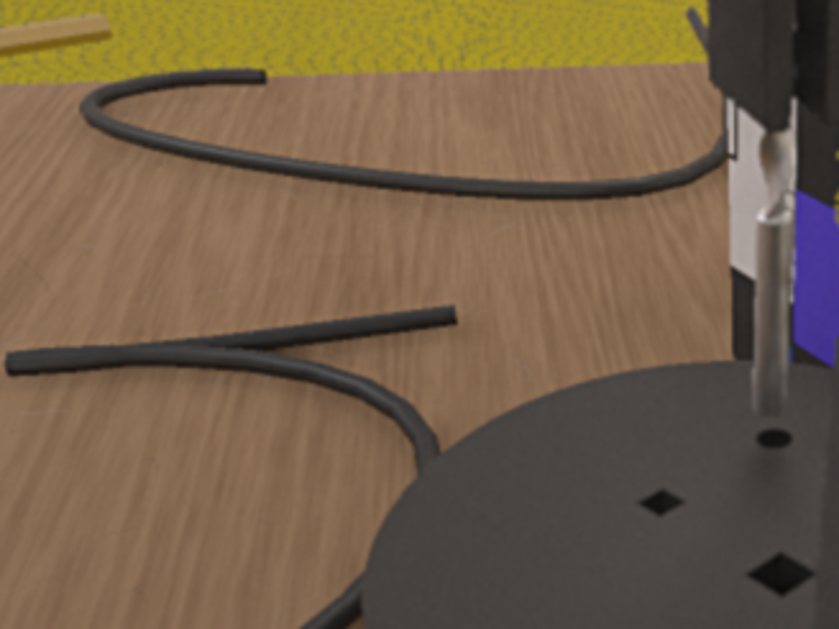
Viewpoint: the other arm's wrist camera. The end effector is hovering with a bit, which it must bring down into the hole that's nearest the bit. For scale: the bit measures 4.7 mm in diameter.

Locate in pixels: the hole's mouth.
(774, 438)

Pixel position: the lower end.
(770, 409)

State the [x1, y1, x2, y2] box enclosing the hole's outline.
[755, 428, 793, 449]

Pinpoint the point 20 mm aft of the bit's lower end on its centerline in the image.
(773, 284)

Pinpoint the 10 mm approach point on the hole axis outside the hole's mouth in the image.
(774, 378)

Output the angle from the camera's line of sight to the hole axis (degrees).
57

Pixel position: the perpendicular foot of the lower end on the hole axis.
(774, 409)

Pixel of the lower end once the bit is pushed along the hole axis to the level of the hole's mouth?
(770, 439)

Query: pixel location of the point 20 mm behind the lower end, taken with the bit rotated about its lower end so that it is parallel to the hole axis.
(770, 281)

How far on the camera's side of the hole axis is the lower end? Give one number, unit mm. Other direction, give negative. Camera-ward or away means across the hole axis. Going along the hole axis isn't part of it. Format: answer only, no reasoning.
0.2
